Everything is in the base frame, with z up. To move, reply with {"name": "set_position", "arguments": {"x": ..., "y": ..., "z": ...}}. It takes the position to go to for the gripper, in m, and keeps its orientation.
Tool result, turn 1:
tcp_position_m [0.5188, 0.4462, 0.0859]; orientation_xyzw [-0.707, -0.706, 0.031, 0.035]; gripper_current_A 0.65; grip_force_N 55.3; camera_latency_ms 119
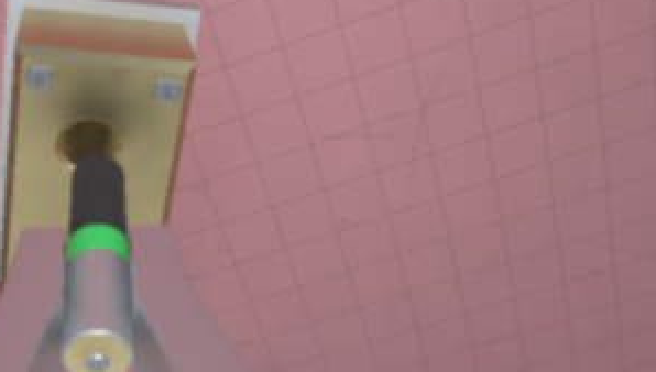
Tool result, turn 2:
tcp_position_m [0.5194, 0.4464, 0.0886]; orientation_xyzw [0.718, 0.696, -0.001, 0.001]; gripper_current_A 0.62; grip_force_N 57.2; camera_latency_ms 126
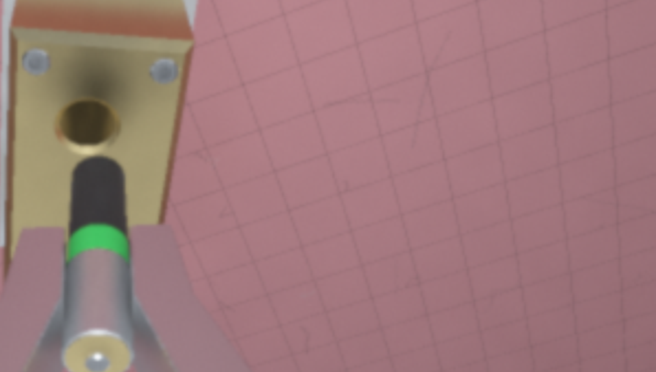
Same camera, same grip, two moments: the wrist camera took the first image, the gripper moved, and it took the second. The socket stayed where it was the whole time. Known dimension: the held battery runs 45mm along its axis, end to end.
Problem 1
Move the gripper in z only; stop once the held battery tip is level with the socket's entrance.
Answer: {"name": "set_position", "arguments": {"x": 0.5194, "y": 0.4464, "z": 0.0791}}

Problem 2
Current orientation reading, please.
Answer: [0.718, 0.696, -0.001, 0.001]

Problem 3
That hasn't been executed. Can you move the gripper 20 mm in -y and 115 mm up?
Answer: {"name": "set_position", "arguments": {"x": 0.5194, "y": 0.4264, "z": 0.2036}}
